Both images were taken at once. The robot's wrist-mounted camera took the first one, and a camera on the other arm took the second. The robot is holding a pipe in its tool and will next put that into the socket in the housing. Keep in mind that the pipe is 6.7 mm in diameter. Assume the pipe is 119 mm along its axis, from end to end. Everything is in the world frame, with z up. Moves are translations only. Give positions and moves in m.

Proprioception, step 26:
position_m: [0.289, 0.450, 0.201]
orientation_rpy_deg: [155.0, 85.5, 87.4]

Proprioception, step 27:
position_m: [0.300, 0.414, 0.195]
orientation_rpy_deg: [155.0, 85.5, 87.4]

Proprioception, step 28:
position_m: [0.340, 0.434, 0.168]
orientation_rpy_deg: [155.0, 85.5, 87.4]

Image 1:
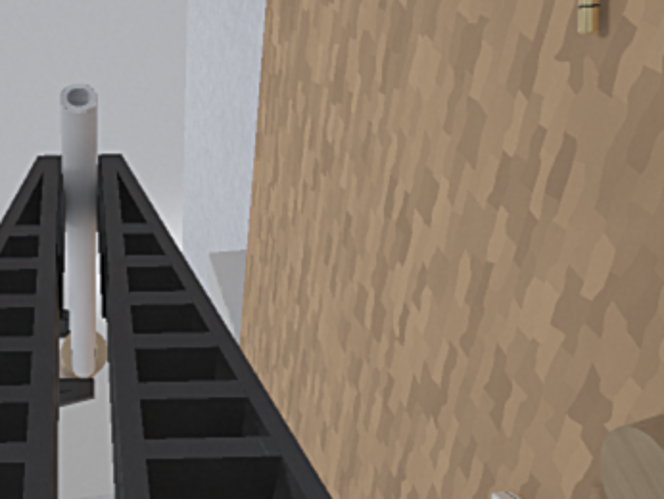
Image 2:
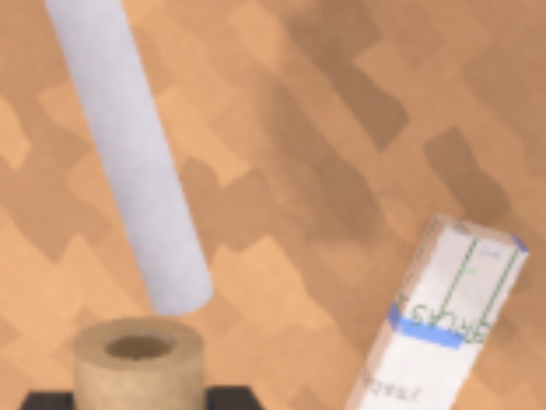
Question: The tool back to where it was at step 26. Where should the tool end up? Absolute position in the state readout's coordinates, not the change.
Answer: [0.289, 0.450, 0.201]
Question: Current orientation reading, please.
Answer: [155.0, 85.5, 87.4]
